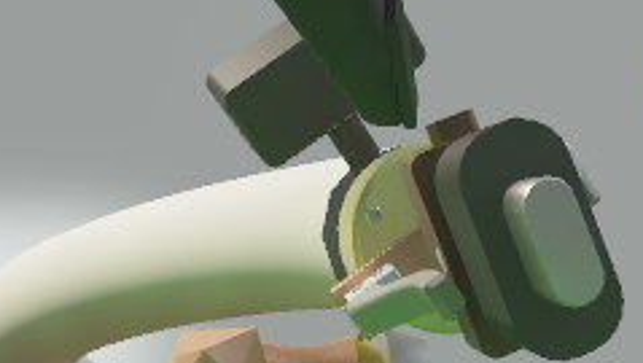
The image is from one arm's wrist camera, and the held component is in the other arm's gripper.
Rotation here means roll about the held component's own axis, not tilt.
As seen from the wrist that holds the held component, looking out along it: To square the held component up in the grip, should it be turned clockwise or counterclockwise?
clockwise

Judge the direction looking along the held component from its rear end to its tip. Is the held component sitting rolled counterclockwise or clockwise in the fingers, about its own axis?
counterclockwise
